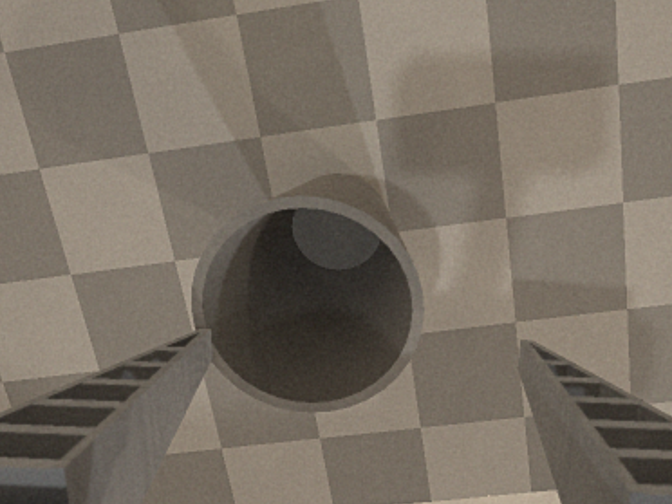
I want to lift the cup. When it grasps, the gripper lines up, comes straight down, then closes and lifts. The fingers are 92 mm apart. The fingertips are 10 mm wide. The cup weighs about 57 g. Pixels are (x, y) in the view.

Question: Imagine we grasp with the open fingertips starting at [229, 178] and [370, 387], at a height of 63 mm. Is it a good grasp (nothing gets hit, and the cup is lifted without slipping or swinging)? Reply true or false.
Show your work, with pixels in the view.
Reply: Way in: clear.
The fingers overlap it by 28 mm from their tips.
Width at the pads: 68 mm
Once gripped, the pads press on it head-on.
Weight: about 57 g
Center of mass: [326, 256], 8 mm horizontally from the middle of where it's gripped
The pads can hold that.
Answer: true
